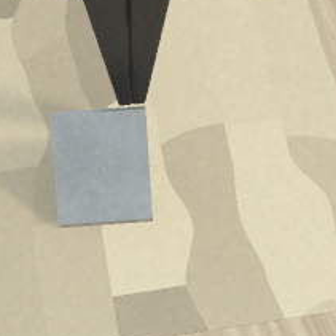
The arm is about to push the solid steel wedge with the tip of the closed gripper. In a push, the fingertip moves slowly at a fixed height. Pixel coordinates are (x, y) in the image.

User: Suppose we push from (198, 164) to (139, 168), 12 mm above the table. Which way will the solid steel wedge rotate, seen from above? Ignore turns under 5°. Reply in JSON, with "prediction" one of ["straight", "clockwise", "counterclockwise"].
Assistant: {"prediction": "straight"}
